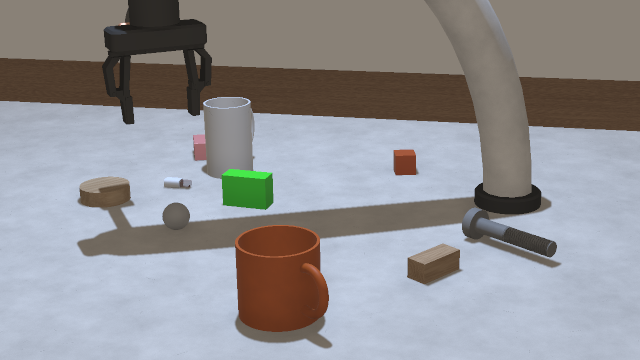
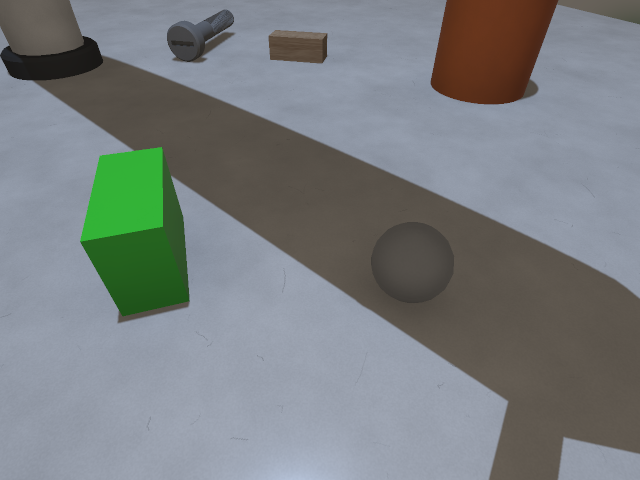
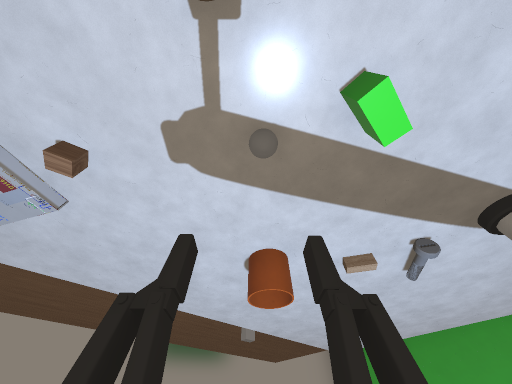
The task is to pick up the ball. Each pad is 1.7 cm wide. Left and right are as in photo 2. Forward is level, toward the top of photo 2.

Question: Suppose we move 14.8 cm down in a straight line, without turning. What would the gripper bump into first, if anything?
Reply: Nothing
